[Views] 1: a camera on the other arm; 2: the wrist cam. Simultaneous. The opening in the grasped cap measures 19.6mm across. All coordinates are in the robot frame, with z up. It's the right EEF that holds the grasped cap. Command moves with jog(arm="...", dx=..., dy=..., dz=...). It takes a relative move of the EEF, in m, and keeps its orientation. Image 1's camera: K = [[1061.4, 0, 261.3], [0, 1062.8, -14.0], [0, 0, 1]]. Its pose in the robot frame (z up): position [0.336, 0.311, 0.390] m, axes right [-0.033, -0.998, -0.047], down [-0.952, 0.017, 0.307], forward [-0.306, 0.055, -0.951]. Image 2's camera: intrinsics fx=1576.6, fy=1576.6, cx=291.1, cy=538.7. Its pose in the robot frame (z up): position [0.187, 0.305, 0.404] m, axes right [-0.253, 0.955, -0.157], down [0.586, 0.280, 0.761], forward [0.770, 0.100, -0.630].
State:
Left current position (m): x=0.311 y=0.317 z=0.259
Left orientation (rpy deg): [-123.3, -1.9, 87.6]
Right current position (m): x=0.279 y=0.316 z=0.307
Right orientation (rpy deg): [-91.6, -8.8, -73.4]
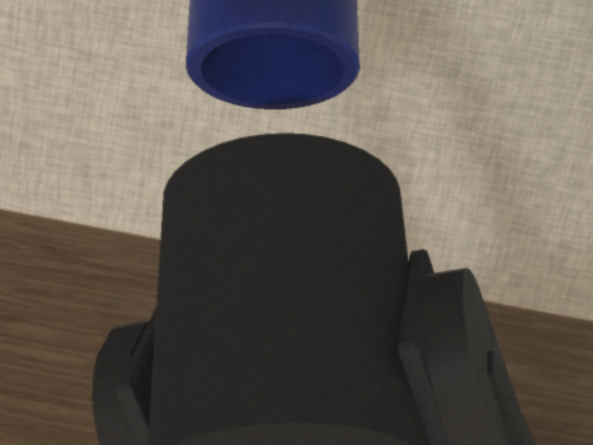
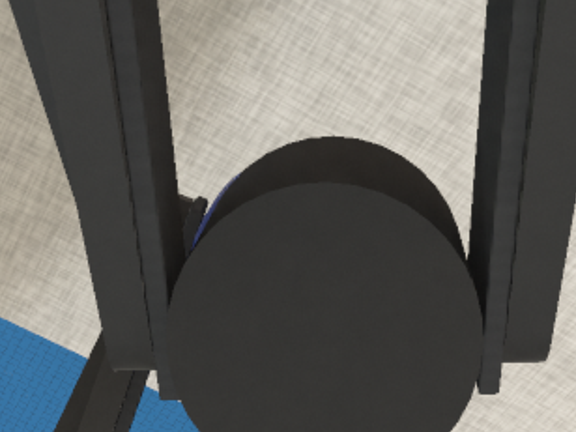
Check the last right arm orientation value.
[-91.6, -8.8, -73.4]

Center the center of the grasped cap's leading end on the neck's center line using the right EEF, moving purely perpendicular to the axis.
jog(arm="right", dx=0.003, dy=0.001, dz=0.002)
